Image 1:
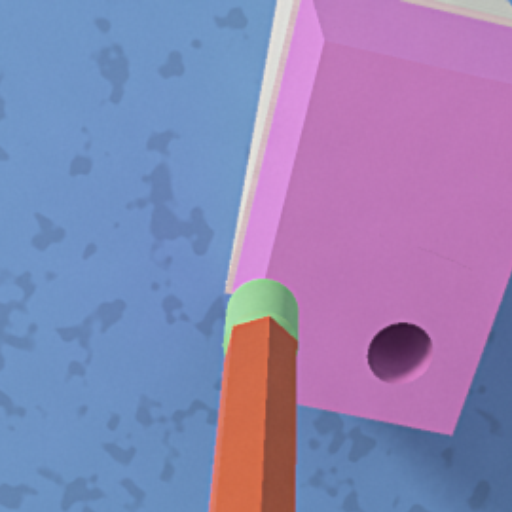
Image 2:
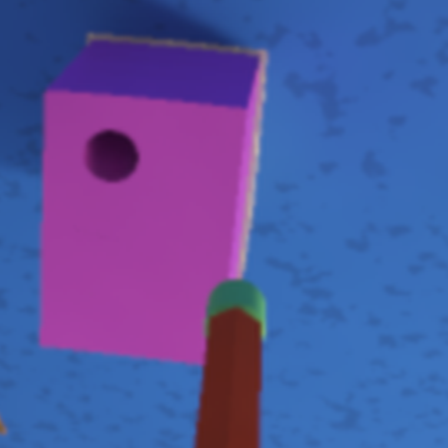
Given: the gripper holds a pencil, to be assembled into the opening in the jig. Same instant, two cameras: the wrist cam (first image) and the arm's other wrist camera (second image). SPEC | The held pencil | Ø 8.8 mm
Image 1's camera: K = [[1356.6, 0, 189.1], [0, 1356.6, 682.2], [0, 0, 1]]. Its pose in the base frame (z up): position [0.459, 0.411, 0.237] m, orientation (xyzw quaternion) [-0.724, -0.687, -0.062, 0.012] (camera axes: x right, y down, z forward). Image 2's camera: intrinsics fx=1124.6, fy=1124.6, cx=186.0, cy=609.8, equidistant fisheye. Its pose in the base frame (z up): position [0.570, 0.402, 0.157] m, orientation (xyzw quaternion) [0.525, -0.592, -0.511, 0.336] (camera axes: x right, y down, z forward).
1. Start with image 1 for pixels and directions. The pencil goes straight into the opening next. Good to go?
Not yet. Swing the pencil's rear end 3° right, pivoting on its leading end. Move the pencil 16.7 mm right and 21.7 mm away from the camera. Then guide it straight in.
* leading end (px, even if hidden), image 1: (262, 310)
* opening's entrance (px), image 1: (400, 353)
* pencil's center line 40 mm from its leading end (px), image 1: (253, 476)
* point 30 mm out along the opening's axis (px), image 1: (426, 450)
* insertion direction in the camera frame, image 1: [0.01, -0.61, 0.80]
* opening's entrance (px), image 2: (110, 156)
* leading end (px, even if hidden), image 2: (236, 302)
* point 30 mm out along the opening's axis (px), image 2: (75, 219)
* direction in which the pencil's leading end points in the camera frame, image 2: [0.07, -0.63, 0.78]
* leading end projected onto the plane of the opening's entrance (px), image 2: (248, 238)
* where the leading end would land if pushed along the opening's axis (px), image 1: (256, 236)
